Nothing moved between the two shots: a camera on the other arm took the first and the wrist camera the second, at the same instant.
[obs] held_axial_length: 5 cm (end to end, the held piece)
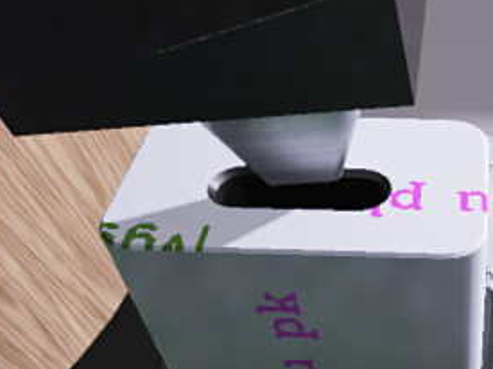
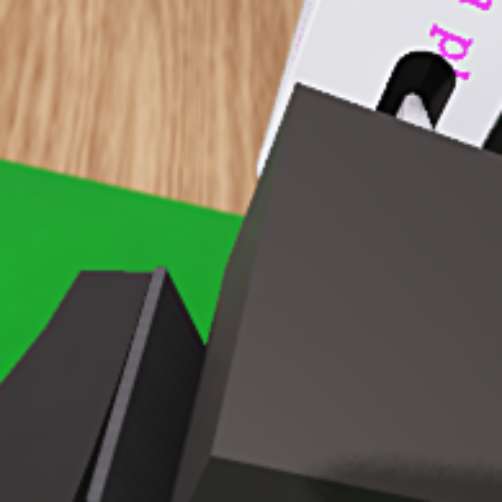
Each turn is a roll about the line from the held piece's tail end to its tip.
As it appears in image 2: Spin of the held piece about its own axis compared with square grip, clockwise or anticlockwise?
clockwise
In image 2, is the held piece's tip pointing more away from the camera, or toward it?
away
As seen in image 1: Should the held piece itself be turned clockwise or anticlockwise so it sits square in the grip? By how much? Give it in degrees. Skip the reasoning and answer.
anticlockwise, 26°
